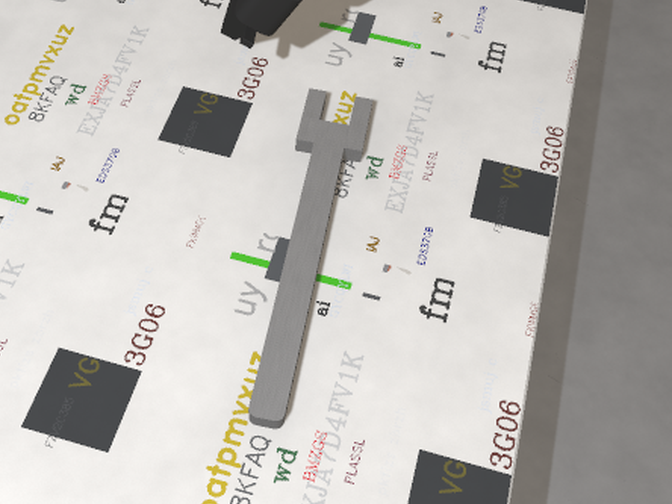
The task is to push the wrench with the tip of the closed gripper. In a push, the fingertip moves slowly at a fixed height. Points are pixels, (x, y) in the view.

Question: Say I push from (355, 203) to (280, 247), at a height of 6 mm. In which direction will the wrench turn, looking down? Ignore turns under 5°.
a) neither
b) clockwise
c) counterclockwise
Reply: a
